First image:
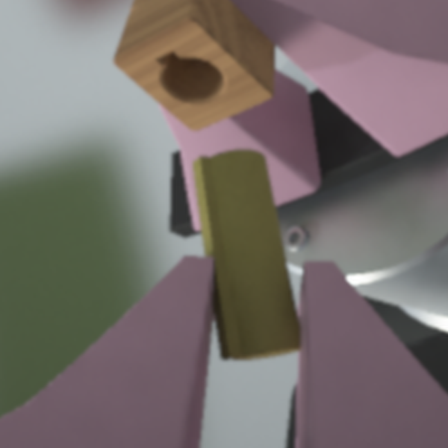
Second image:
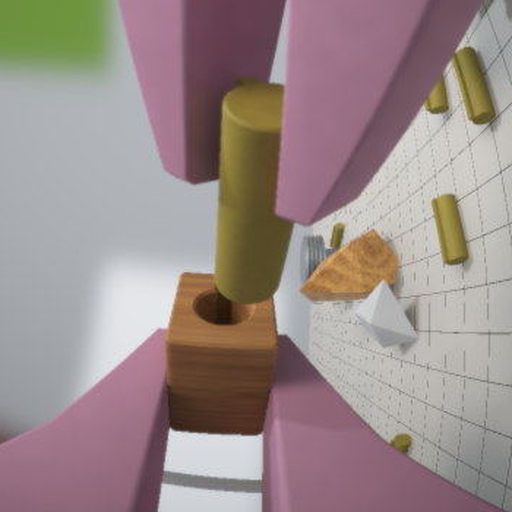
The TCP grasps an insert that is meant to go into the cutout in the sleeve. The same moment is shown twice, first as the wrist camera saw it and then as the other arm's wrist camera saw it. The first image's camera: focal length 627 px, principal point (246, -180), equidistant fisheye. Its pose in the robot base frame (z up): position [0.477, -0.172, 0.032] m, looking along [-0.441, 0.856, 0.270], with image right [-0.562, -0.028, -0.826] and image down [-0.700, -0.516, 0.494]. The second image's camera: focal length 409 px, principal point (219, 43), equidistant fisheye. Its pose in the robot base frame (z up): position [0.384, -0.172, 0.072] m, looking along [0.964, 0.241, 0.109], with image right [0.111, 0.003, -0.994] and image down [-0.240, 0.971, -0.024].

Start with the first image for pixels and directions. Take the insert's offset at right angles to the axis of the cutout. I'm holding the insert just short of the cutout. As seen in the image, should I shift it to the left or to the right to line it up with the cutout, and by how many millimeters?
To the left, 6.5 mm
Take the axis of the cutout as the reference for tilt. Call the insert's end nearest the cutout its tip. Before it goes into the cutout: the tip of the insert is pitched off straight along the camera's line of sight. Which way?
Toward the lens
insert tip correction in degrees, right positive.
14
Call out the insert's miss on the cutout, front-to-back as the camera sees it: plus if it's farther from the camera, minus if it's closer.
+2.9 mm
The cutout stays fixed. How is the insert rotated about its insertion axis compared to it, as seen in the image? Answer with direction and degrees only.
counterclockwise 23 degrees
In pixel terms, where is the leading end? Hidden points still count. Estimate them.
(233, 161)
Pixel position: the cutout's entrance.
(192, 81)
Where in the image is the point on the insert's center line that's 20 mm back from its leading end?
(261, 316)
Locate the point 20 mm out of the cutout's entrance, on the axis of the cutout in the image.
(169, 205)
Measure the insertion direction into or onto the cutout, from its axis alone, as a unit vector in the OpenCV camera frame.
[0.06, -0.37, 0.93]
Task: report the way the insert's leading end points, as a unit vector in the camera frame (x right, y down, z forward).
[-0.16, -0.58, 0.80]
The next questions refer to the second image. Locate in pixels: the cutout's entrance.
(224, 305)
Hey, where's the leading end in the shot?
(247, 278)
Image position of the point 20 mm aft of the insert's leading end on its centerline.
(265, 149)
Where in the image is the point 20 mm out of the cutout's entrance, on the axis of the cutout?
(230, 183)
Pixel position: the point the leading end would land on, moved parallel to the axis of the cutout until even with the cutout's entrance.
(242, 336)
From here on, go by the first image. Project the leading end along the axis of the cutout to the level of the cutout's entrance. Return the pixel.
(239, 102)
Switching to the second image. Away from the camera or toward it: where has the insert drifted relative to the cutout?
Toward it
